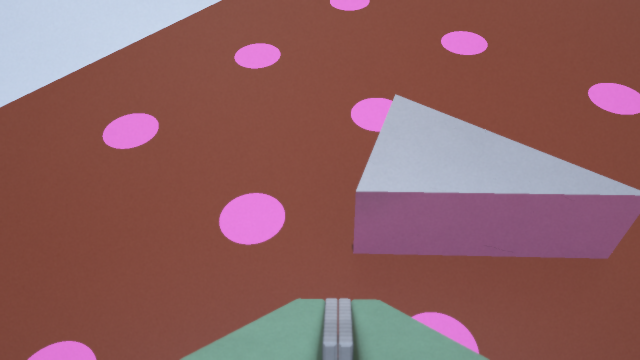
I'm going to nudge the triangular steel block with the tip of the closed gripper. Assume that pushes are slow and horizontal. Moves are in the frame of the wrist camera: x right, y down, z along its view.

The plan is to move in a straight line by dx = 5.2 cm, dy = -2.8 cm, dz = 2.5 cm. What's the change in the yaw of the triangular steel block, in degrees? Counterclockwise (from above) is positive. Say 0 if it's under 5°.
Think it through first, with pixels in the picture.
The push goes from (337, 338) to (543, 194).
In the picture, it goes mostly right.
The center of mass is at (452, 189).
The push's line passes below the center of mass.
Pushing right, below the center of mass, turns it counterclockwise.
Answer: 26
